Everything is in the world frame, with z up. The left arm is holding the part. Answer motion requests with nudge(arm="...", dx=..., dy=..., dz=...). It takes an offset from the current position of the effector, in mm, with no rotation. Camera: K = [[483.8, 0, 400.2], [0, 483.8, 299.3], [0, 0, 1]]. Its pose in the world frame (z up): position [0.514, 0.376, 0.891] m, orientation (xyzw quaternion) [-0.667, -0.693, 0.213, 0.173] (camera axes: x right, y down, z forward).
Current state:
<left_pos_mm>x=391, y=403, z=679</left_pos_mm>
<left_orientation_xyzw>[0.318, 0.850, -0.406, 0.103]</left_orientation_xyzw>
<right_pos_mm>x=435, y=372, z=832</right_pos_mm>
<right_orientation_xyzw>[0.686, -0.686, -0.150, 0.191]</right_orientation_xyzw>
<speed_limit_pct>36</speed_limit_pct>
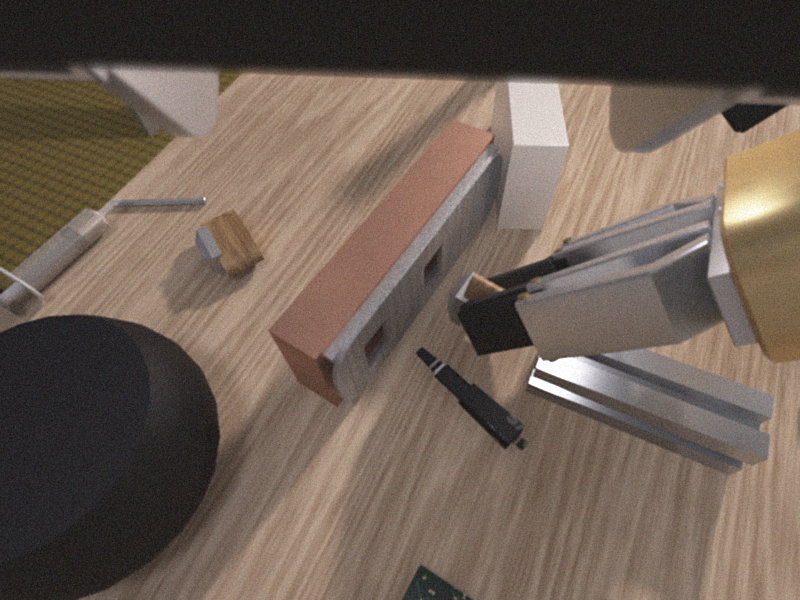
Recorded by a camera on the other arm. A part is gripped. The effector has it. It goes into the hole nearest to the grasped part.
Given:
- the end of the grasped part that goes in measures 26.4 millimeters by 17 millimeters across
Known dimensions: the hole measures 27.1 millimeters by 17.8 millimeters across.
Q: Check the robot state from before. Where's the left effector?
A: x=391, y=403, z=679
